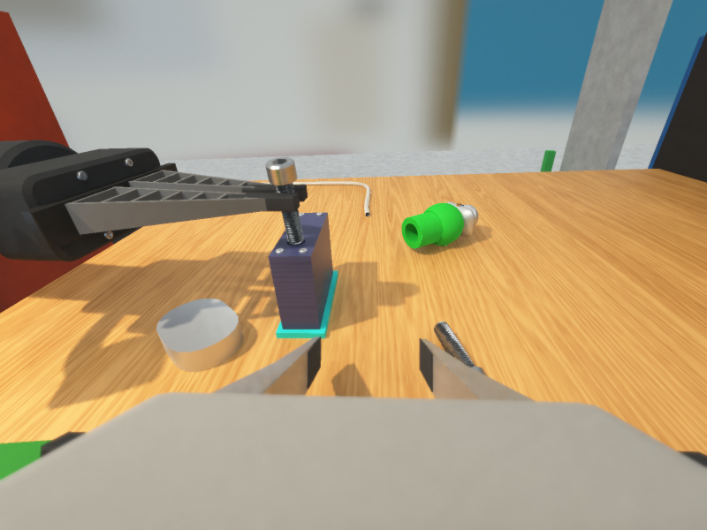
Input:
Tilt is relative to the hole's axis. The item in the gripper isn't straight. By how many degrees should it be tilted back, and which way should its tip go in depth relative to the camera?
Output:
9°, tip toward the camera

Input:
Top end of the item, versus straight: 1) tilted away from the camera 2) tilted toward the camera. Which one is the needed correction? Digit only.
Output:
1

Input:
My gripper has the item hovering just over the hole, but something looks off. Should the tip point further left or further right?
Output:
Further left.

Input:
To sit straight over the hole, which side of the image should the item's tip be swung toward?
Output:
Left

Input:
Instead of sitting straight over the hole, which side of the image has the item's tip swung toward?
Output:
Right
